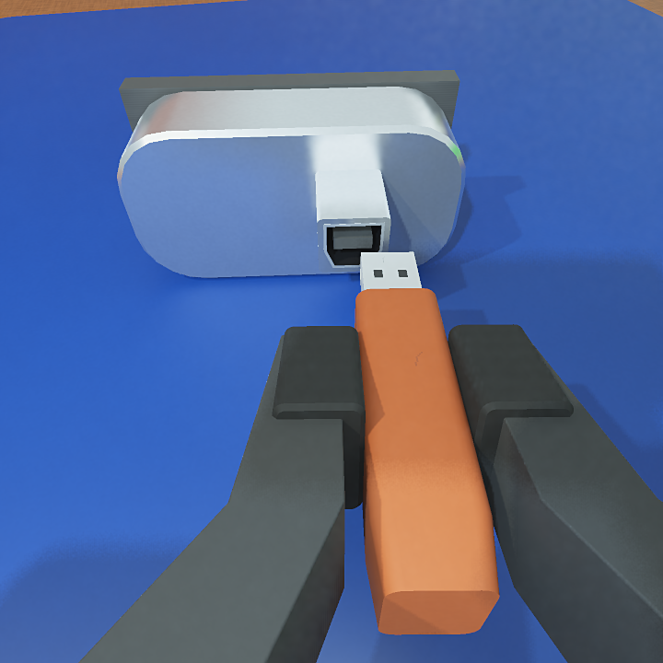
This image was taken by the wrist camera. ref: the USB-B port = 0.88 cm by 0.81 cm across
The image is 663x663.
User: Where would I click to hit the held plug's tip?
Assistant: (385, 270)
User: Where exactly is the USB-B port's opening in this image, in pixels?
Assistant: (353, 246)
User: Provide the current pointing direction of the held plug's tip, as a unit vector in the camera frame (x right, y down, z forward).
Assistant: [0.00, -0.68, 0.73]
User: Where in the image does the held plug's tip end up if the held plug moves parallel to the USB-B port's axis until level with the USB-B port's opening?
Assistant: (381, 247)
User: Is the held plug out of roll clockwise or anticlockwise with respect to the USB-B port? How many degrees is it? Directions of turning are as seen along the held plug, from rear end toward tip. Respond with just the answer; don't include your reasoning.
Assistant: 0°
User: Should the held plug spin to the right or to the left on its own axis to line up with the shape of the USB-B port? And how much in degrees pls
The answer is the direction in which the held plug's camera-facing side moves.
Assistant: 0°
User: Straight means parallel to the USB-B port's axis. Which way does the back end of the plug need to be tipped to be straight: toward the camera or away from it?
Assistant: The back end needs to be tipped away from the camera.
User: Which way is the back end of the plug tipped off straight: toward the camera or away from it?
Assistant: The back end is tipped toward the camera.
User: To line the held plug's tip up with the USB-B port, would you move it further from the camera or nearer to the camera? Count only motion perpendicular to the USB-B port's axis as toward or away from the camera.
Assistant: Nearer
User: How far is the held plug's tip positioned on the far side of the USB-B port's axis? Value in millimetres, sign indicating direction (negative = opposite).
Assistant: +1.2
